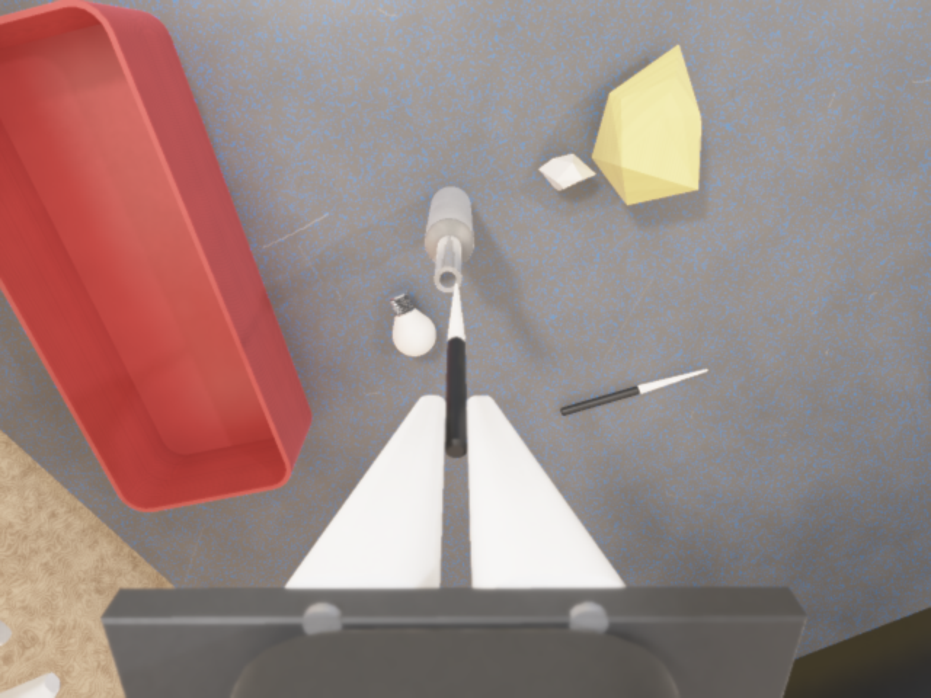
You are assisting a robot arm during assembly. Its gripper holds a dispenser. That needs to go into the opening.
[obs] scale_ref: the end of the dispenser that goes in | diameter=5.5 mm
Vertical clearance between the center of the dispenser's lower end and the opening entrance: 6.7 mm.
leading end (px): (456,285)
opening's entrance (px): (447,279)
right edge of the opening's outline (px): (456,279)
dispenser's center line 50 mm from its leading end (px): (456,353)
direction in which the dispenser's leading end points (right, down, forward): [-0.01, -0.49, 0.87]
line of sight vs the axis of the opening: 19 deg
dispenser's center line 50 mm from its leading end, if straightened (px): (456,341)
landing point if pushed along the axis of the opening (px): (456,279)

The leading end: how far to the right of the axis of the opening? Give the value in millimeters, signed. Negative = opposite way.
3

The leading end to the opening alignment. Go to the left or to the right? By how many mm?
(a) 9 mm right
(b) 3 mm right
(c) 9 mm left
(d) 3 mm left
d

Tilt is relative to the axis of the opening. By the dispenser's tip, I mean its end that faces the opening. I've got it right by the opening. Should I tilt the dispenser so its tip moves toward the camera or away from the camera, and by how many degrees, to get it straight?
Tip away from the camera, 4°

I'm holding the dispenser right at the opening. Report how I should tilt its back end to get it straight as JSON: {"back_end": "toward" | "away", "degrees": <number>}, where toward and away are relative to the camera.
{"back_end": "toward", "degrees": 4}

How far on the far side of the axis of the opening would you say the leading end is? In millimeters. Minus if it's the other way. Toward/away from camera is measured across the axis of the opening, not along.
0

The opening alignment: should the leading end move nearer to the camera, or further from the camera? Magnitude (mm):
0 mm
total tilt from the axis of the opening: 4 deg
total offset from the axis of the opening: 3 mm
